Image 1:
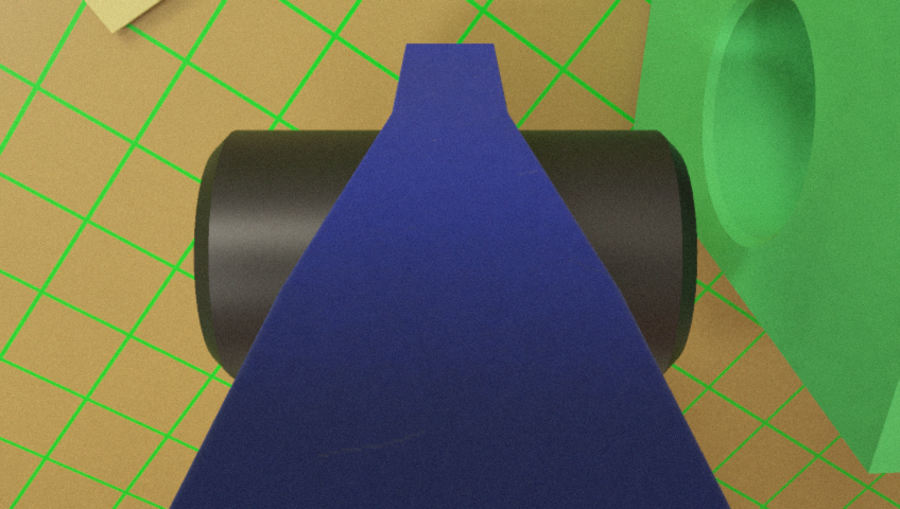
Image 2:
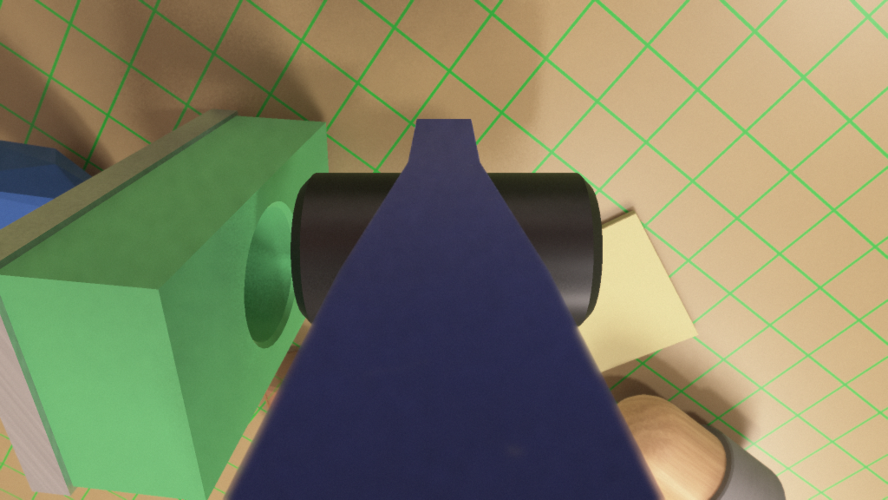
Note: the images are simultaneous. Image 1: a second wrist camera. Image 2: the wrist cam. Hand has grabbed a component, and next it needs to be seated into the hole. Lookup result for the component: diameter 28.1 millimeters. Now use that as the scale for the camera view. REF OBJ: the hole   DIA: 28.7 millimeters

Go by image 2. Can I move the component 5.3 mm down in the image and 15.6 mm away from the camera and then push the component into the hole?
Not yet. Swing the component's rear end 5 deg down in the image and 4 deg towards the camera, pivoting on its leading end. Then make that move, and guide it straight in.
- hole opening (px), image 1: (751, 117)
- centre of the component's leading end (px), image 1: (669, 254)
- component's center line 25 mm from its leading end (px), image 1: (449, 254)
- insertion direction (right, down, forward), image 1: [0.99, -0.01, 0.11]
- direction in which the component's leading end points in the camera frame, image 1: [1.00, 0.00, 0.00]
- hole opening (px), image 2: (274, 274)
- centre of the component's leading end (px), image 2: (307, 250)
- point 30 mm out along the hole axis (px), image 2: (416, 287)
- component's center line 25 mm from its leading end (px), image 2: (444, 250)
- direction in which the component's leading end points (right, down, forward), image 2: [-1.00, 0.00, 0.00]
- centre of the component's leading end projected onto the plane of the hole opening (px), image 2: (247, 244)
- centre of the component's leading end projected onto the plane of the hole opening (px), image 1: (765, 253)
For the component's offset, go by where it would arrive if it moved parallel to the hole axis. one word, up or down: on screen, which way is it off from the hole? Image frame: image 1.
down
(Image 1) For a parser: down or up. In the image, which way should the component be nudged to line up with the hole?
up
